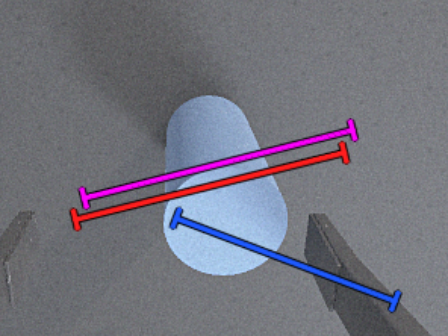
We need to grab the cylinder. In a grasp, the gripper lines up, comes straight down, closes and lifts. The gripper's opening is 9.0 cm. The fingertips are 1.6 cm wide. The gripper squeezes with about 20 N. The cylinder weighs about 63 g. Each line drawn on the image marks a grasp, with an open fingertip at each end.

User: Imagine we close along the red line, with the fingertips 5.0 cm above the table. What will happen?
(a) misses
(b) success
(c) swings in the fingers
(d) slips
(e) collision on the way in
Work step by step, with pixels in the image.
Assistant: Open fingertips: [75, 219] and [344, 152]
Way in: clear.
The fingers overlap it by 2.2 cm from their tips.
Width at the pads: 3.4 cm
Once gripped, the pads press on it head-on.
Weight: about 63 g
Center of mass: [215, 171], 0.2 cm horizontally from the middle of where it's gripped
The pads can hold that.
Answer: b
